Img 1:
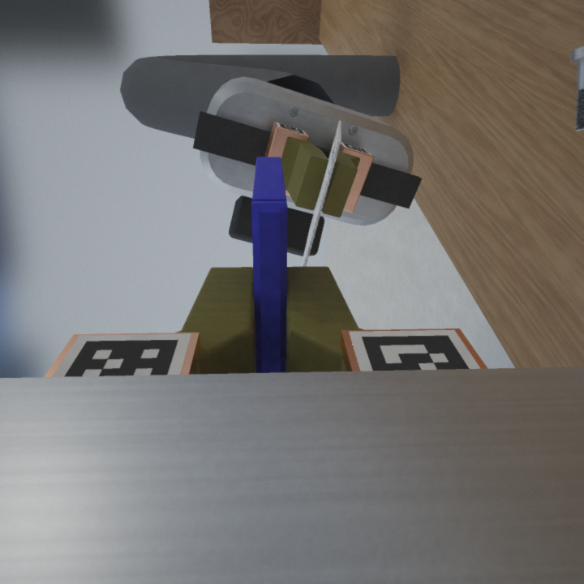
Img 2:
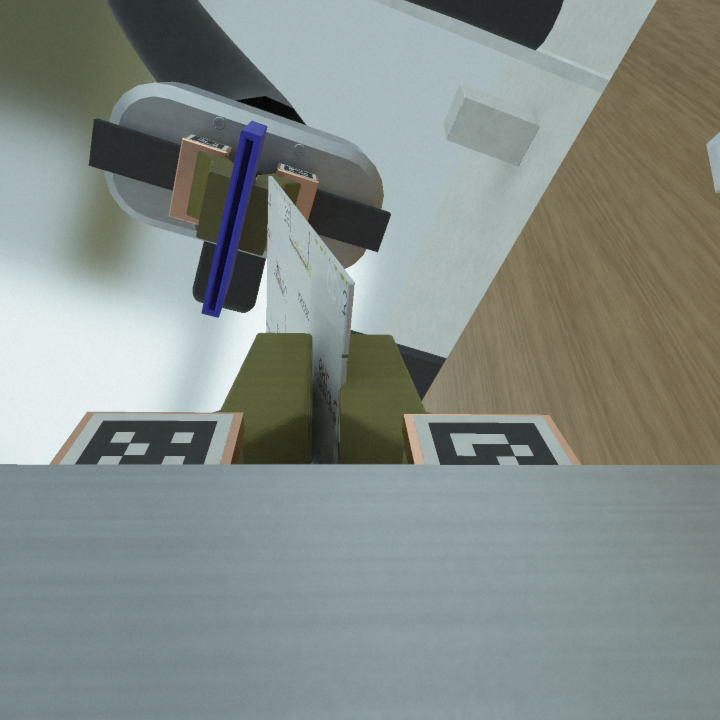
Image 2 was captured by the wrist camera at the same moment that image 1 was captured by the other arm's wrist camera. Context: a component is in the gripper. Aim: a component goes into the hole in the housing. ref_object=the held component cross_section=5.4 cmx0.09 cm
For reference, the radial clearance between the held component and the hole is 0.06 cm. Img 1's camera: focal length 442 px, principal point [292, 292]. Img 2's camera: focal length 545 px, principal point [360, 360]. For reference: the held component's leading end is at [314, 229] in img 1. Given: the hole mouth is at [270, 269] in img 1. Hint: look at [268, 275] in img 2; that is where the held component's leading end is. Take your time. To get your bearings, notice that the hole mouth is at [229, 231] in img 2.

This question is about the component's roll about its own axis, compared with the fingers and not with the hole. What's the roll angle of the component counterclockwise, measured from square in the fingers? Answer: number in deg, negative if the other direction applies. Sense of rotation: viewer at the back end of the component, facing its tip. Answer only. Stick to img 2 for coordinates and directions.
-3

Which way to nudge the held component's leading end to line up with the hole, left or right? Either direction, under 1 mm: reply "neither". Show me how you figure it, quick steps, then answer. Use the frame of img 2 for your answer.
Tip at [268, 275], hole at [229, 231]
Gap along the axis ≈ 22.0 mm
Pushed straight in, it lands at [271, 253]
Its miss has a component of 46.4 px right
Scale that way ≈ 3.29 px/mm
Offset = 46.4 / 3.29 = 14.1 mm
Answer: left

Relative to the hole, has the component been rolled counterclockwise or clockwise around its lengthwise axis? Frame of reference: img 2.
counterclockwise

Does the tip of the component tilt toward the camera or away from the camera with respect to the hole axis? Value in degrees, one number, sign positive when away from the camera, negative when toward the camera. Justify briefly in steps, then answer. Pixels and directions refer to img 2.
Tip at [268, 275]
50 mm back along its center line: [296, 352]
If it were straight, that would be at [257, 355]
The difference has a component of 12.1 px toward the camera
At about 4.44 px/mm, that's 12.1 / 4.44 = 2.7 mm
Its back end leans asin(2.7 / 50) = 3° that way, so its tip points away from the camera
Answer: 3

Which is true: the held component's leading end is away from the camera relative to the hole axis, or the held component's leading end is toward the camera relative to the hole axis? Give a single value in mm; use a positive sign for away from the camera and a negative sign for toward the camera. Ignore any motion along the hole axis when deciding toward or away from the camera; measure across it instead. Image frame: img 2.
2.8

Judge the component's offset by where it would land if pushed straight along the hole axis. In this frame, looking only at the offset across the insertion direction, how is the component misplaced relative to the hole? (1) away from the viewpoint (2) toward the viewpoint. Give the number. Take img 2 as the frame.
1

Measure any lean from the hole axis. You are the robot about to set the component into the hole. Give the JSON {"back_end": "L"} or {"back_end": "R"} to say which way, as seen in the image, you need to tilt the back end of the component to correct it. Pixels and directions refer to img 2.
{"back_end": "L"}

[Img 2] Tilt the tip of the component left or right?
Right
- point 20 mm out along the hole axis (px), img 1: [269, 241]
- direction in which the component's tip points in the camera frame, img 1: [-0.10, 0.42, -0.90]
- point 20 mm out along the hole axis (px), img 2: [221, 249]
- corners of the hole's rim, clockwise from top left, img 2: [246, 139], [253, 142], [214, 310], [208, 309]
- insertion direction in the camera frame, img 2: [-0.10, -0.46, 0.88]
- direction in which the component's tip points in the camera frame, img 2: [-0.26, -0.45, 0.86]
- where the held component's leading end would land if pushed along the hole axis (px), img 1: [322, 258]
